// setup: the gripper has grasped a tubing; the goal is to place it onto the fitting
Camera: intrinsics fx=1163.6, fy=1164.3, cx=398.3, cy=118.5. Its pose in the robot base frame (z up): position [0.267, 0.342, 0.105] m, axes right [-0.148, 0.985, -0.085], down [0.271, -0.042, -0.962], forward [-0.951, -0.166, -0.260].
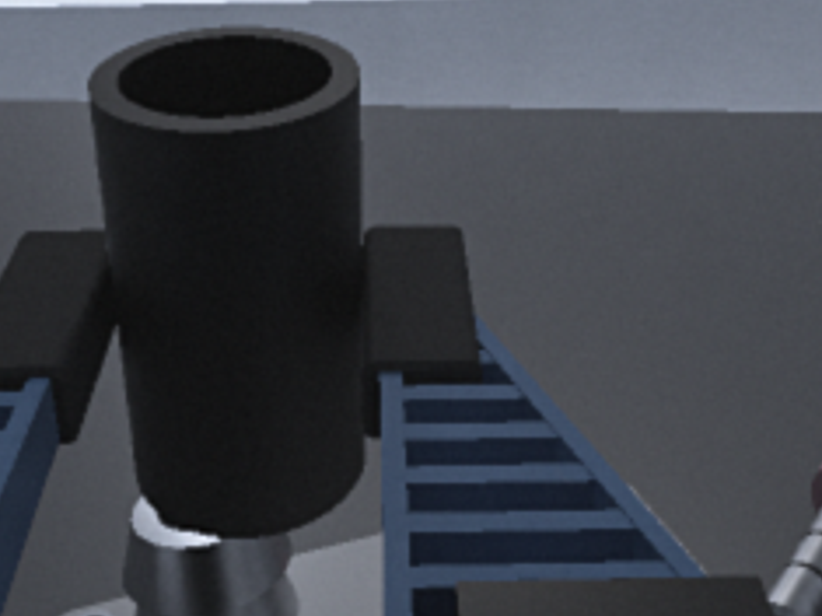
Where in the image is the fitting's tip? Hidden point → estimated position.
(199, 505)
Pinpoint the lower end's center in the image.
(252, 456)
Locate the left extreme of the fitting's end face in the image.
(131, 519)
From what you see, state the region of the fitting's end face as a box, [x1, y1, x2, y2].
[132, 468, 266, 547]
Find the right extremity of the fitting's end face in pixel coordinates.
(266, 492)
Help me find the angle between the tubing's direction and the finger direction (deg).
90°
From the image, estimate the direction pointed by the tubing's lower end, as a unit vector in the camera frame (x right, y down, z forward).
[0.00, 0.91, 0.42]
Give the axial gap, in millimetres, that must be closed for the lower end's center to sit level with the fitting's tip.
6.0 mm
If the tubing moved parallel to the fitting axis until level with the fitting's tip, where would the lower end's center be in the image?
(259, 512)
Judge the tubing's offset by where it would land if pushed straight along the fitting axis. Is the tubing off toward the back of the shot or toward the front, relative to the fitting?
Toward the front
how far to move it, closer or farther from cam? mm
farther, 3.2 mm
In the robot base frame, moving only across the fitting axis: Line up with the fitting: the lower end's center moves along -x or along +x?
-x
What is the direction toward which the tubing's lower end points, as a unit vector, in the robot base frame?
[-0.16, -0.11, -0.98]
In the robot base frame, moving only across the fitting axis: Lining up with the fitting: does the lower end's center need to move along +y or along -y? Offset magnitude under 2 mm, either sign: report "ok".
-y
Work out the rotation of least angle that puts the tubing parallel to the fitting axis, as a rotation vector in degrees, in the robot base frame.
[6, -9, 0]
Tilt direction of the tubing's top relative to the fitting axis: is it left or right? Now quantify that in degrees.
Right, 2°
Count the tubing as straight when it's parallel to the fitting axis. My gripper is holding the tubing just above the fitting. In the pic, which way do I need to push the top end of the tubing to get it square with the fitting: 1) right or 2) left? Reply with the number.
2
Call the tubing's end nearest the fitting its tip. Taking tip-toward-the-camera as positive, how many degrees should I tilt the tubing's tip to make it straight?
11 degrees
